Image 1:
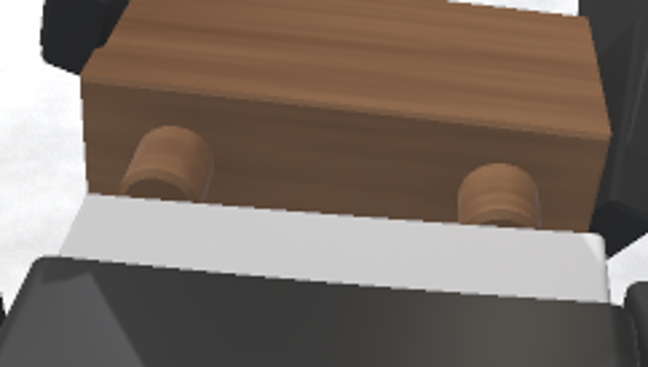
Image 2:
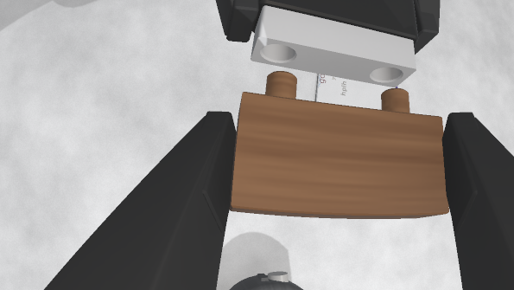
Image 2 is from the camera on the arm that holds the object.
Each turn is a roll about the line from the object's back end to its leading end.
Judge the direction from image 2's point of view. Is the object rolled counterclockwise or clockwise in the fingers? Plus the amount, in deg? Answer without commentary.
clockwise, 18°
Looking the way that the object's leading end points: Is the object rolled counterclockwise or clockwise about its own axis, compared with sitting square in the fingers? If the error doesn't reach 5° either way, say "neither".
clockwise
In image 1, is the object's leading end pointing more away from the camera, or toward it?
toward
